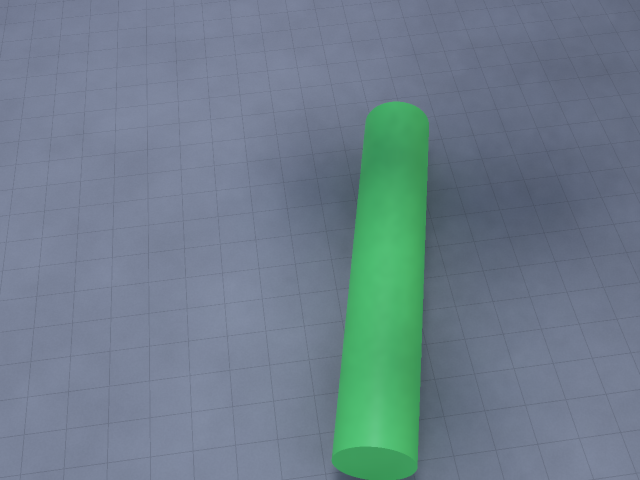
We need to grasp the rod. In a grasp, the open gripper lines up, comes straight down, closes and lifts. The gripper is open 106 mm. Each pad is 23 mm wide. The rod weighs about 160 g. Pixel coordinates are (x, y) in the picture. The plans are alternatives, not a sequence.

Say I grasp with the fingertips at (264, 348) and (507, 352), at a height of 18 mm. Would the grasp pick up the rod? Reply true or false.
true

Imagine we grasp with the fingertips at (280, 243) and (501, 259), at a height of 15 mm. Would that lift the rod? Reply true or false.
true

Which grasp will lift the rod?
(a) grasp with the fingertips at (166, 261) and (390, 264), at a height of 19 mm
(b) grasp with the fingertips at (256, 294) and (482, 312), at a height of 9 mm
(b)

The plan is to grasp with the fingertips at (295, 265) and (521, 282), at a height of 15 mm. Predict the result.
It's held firmly, and lifts cleanly.

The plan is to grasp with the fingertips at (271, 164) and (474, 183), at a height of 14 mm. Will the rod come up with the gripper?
Yes

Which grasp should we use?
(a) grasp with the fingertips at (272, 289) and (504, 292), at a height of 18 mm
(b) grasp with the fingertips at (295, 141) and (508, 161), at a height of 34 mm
(a)
